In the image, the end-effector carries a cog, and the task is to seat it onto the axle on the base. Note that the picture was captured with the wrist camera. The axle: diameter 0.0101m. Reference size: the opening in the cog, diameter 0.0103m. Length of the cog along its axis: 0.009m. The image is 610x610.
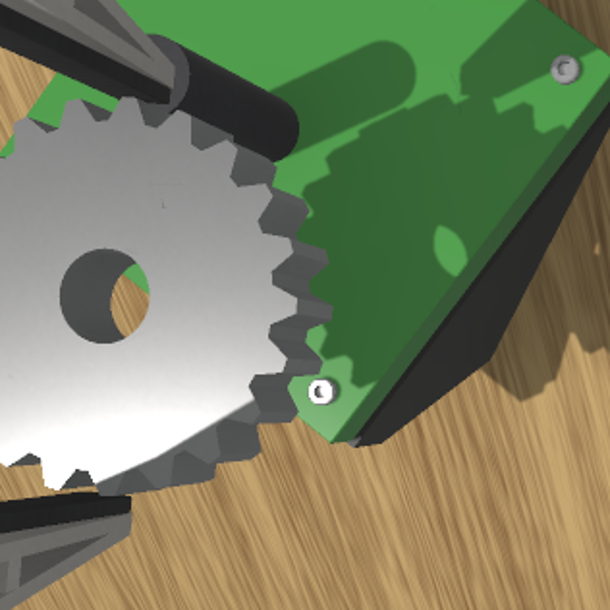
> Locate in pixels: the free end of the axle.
(150, 75)

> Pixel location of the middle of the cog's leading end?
(153, 303)

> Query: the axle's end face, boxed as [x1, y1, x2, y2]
[110, 33, 189, 117]

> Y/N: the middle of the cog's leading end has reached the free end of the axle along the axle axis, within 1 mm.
no

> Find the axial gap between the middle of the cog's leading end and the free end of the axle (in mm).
5.9 mm

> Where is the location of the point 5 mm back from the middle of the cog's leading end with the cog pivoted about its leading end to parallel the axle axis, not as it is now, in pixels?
(127, 300)

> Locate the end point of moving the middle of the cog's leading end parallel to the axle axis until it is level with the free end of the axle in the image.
(181, 306)

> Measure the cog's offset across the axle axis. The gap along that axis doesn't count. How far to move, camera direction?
11.3 mm away from the camera.

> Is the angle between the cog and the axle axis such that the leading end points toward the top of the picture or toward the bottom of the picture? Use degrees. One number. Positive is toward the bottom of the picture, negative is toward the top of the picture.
1

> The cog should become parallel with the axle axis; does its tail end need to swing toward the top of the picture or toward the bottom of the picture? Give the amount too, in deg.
down, 1 degree
